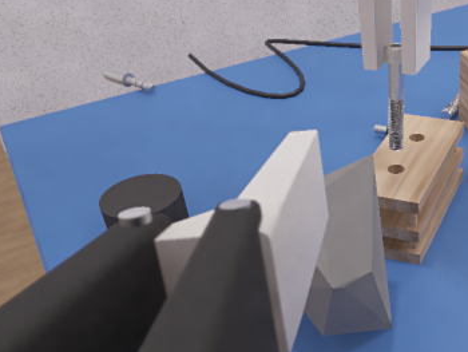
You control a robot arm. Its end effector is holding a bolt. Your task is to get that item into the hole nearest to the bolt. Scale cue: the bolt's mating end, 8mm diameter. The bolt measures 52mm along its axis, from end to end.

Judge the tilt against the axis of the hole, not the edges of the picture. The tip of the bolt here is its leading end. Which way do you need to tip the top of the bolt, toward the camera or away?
toward
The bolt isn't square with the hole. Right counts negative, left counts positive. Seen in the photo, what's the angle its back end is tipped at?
-3°
